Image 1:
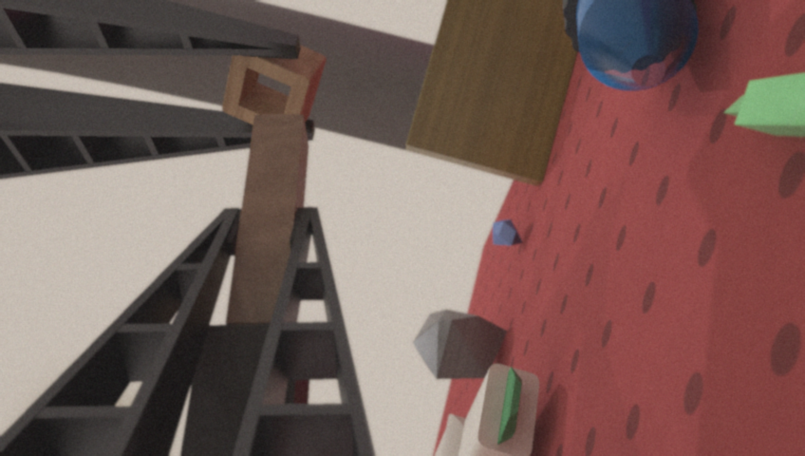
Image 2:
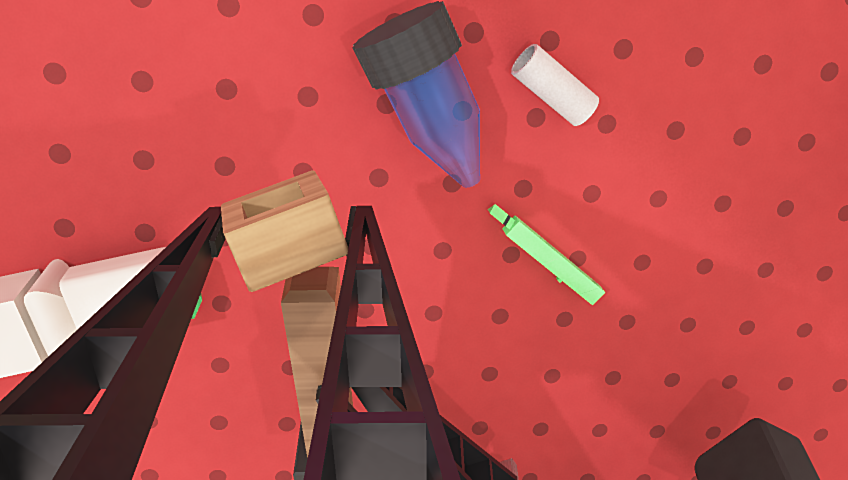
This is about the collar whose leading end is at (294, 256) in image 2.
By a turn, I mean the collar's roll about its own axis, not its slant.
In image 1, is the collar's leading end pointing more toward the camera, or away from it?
toward

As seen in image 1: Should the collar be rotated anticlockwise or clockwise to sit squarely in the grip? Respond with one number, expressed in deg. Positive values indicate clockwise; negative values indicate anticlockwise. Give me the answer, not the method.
-16

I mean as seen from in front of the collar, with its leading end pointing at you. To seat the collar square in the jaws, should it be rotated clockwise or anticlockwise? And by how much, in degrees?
anticlockwise, 16 degrees
